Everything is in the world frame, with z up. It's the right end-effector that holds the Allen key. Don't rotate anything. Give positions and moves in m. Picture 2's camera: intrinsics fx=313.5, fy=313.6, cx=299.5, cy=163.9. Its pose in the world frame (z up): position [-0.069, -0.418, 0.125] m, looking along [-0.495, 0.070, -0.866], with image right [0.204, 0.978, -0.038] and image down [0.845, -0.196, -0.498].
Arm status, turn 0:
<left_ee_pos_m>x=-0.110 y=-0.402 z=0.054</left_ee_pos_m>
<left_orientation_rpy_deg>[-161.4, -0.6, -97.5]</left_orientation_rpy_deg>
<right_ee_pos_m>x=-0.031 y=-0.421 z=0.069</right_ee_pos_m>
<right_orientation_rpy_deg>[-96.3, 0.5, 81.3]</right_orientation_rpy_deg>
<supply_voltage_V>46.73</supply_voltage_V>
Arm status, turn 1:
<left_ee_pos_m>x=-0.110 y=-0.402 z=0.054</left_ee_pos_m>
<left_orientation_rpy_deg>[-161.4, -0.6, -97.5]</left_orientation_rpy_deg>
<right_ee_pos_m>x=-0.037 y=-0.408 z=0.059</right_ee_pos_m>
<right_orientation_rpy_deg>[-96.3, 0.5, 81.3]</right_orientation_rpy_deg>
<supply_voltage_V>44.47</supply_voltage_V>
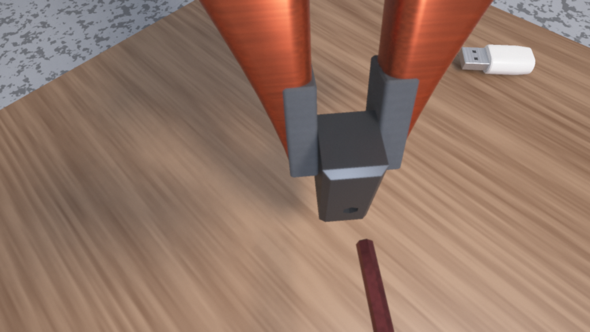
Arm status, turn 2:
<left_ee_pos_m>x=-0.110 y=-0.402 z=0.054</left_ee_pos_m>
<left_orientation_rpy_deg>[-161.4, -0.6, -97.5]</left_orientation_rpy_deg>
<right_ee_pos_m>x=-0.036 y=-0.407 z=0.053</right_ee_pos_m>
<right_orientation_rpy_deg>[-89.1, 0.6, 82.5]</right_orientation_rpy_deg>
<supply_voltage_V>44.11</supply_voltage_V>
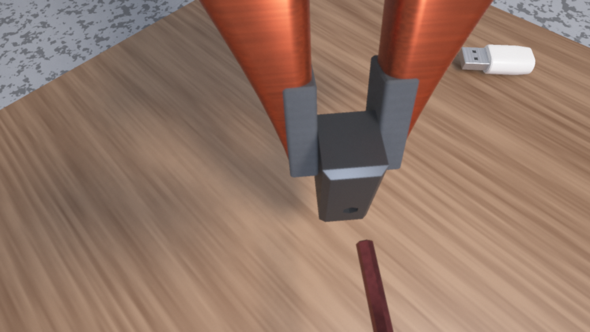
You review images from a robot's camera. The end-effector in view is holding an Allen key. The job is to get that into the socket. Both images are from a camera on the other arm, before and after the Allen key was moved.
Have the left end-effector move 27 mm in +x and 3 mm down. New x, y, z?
x=-0.083 y=-0.402 z=0.051

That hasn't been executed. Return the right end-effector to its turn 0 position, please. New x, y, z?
x=-0.031 y=-0.421 z=0.069

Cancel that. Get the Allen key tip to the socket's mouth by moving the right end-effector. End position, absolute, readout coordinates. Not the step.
x=-0.046 y=-0.406 z=0.046

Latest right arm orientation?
[-89.1, 0.6, 82.5]
